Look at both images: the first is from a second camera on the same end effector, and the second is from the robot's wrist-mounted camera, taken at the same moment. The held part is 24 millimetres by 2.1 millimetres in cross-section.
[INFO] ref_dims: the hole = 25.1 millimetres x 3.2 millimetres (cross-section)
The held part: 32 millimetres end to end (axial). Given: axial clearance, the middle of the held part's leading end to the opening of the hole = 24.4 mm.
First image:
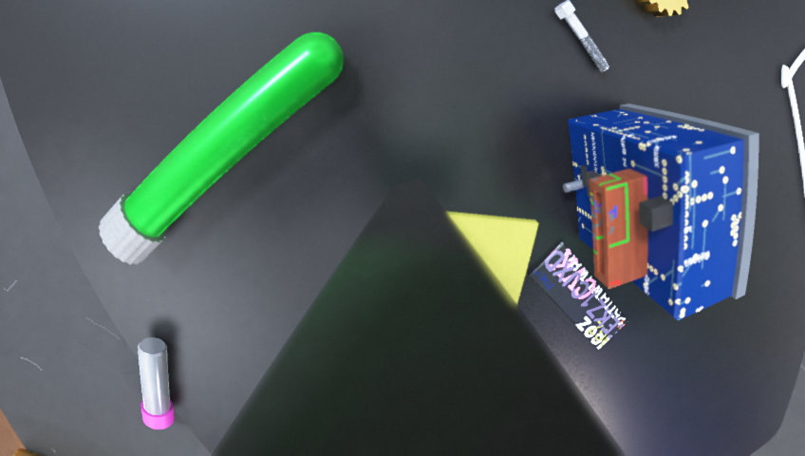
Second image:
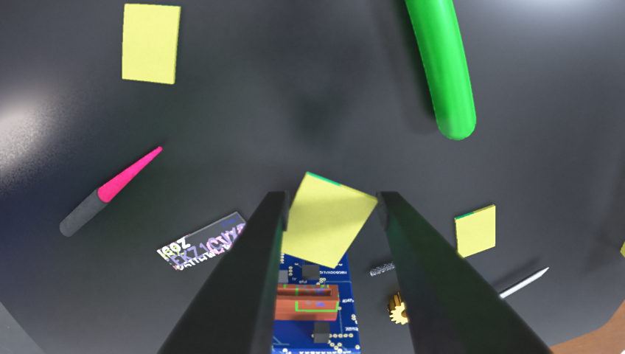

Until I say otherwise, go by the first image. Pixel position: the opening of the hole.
(599,235)

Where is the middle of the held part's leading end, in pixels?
(526,265)

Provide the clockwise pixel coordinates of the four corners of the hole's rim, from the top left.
(594,191), (600,195), (603,276), (598,271)

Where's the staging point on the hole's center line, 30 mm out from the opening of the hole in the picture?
(501,264)

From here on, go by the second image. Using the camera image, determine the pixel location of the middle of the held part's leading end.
(303,257)

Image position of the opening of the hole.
(300,292)

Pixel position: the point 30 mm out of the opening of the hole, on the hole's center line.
(303,237)

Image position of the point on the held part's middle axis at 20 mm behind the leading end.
(326,215)

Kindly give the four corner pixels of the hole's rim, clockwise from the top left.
(270,288), (331,289), (331,295), (269,294)

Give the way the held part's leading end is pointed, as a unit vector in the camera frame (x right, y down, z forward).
[-0.40, 0.79, 0.47]

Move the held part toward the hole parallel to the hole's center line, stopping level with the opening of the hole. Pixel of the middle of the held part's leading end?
(301,299)

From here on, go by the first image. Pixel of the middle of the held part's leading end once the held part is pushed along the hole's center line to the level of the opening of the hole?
(607,240)

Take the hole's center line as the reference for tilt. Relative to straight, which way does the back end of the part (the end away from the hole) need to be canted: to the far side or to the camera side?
Far side

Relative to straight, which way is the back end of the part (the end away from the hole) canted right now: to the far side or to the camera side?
Camera side

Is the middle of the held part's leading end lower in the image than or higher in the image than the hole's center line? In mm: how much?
1.9 mm lower

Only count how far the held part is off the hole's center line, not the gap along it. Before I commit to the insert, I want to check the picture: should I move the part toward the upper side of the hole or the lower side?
Move it toward the upper side in the picture.

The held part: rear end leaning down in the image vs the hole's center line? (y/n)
no

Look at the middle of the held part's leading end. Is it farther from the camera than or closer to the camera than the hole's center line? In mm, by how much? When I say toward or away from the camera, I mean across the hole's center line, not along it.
3.6 mm closer

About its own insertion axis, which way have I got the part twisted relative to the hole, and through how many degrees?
Clockwise, through 2 degrees.

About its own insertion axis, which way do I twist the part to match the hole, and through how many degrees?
Counterclockwise, through 2 degrees.
